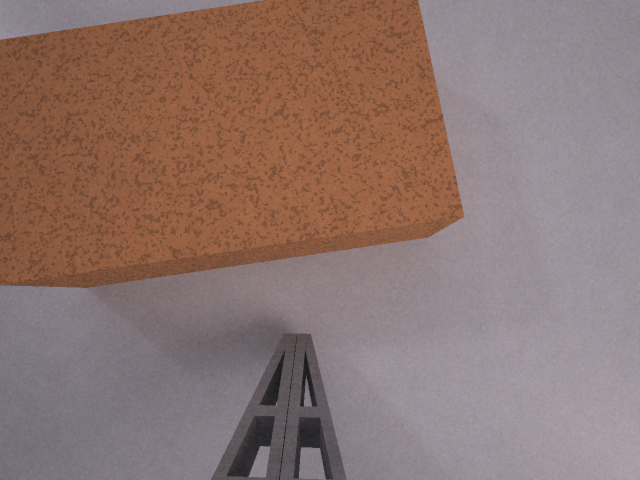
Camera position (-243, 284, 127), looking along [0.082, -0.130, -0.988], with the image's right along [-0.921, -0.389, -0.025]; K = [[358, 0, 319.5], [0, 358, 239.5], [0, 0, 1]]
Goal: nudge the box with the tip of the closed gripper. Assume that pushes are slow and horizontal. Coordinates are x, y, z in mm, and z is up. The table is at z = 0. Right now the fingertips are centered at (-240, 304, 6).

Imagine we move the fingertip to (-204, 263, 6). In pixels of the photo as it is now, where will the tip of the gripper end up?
(251, 194)

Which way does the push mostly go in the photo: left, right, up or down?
up

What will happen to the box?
It slides along with almost no turn.
